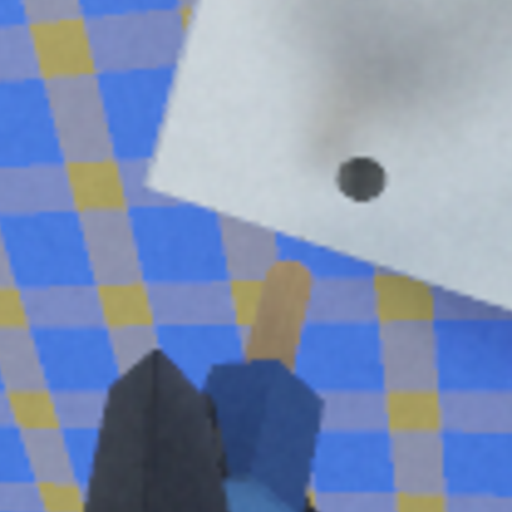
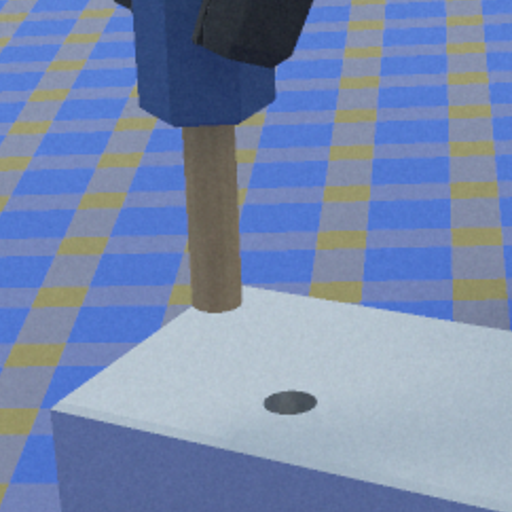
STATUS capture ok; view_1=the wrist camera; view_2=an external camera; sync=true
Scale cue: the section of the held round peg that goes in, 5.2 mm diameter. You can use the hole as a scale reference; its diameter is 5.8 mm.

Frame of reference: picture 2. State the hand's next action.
Shift the held round peg 7 mm right and 3 mm farther from the camera. Then guide it straight in.
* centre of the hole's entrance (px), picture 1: (361, 179)
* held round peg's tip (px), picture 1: (289, 279)
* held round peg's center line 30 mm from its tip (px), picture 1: (243, 465)
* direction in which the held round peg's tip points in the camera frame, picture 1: [0.26, -0.67, 0.70]
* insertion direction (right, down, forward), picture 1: [0.28, -0.65, 0.71]
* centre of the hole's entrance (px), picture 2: (290, 402)
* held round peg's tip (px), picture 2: (217, 302)
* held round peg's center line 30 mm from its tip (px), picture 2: (202, 18)
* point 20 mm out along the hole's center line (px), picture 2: (281, 228)
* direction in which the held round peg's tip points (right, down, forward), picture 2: [0.09, 0.89, 0.45]
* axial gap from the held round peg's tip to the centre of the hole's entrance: 14 mm
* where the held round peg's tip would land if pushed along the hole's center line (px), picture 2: (224, 420)
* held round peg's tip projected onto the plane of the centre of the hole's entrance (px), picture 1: (308, 213)
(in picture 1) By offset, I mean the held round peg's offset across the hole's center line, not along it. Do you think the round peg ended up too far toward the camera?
No
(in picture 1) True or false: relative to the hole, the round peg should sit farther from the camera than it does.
False
